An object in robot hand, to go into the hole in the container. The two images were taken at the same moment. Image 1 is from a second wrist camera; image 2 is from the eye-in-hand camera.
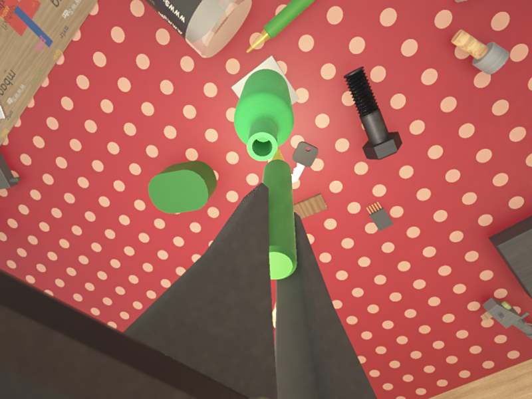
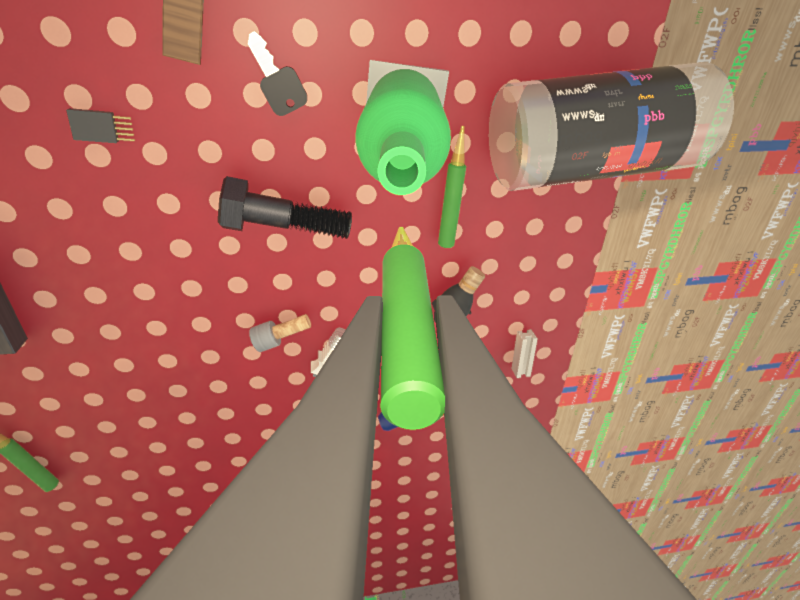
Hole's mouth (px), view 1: x=262, y=147
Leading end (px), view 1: x=278, y=150
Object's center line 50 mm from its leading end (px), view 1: x=276, y=216
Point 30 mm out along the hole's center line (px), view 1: x=260, y=175
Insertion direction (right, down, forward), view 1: [0.02, -0.53, 0.85]
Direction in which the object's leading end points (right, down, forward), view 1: [0.05, -0.51, 0.86]
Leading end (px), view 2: x=401, y=229
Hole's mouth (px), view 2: x=401, y=171
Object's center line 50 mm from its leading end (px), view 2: x=408, y=333
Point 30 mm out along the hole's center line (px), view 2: x=400, y=205
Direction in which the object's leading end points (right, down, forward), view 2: [-0.03, -0.52, 0.85]
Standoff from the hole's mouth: 21 mm
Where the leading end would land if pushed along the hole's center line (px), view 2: x=401, y=203
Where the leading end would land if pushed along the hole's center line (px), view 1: x=277, y=133
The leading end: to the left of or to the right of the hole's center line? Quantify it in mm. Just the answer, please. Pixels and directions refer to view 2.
0 mm
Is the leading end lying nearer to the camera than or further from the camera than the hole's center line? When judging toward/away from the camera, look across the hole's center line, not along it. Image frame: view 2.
Further
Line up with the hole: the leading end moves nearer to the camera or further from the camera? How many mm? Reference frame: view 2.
Nearer, 10 mm
